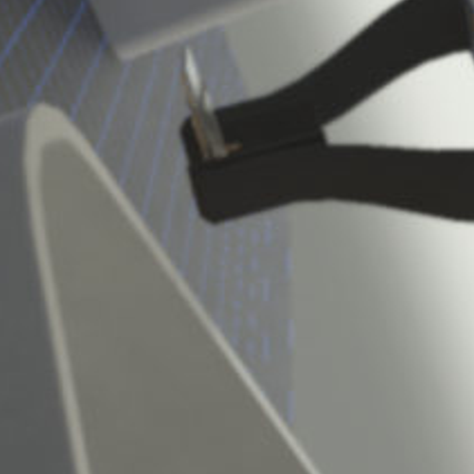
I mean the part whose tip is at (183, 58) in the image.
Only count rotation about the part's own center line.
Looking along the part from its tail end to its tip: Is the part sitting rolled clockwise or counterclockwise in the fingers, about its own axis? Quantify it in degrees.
Counterclockwise, 8°
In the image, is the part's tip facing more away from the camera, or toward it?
Toward
